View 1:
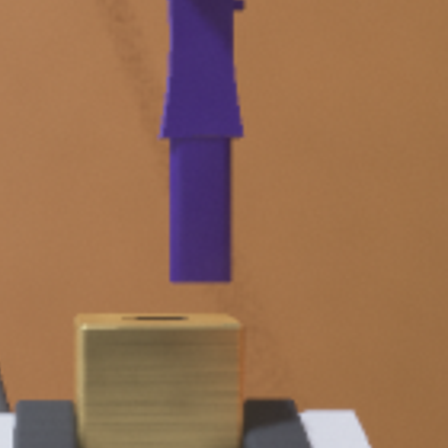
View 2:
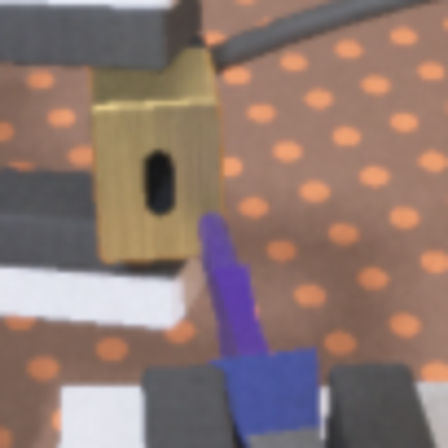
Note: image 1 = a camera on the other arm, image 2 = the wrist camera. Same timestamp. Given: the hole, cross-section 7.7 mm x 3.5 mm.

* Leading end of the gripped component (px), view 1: x=201, y=282
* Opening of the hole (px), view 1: x=156, y=318
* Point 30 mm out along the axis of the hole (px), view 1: x=157, y=49
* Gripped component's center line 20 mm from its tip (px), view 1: x=200, y=110
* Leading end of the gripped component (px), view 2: x=213, y=243
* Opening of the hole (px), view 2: x=159, y=183
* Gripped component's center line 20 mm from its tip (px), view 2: x=237, y=323
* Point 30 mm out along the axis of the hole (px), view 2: x=173, y=302
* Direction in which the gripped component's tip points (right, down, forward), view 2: [-0.08, -0.44, 0.90]
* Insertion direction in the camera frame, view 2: [-0.04, -0.44, 0.90]
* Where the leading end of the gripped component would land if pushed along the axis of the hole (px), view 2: x=211, y=229
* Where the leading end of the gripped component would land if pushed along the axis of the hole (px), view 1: x=200, y=314
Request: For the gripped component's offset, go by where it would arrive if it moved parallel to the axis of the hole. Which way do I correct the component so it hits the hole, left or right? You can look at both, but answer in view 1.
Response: left
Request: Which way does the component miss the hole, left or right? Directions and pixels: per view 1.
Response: right
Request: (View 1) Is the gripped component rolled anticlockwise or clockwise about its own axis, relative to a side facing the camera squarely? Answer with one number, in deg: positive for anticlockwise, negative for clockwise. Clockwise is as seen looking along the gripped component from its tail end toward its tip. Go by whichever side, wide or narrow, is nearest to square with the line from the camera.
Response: +10
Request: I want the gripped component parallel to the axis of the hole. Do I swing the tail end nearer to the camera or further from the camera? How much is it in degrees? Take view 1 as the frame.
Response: 3° nearer
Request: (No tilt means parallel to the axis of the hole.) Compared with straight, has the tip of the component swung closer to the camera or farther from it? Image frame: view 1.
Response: closer
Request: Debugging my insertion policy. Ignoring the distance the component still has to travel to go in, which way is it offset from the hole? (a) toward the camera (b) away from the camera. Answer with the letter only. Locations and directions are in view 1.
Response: b
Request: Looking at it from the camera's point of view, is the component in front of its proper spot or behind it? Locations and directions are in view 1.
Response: behind
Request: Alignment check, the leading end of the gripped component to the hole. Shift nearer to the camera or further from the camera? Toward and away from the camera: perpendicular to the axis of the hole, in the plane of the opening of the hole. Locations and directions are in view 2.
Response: Nearer
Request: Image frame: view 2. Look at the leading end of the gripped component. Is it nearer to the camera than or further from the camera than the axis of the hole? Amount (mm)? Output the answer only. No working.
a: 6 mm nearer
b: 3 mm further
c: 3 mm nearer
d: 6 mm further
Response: d
